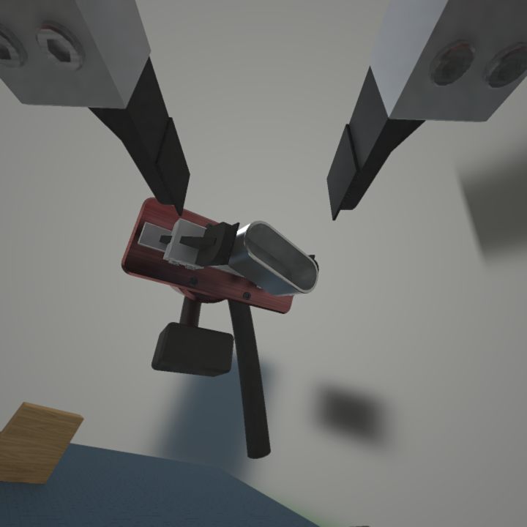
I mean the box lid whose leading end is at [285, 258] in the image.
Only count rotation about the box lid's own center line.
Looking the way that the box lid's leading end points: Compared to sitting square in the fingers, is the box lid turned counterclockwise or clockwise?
counterclockwise
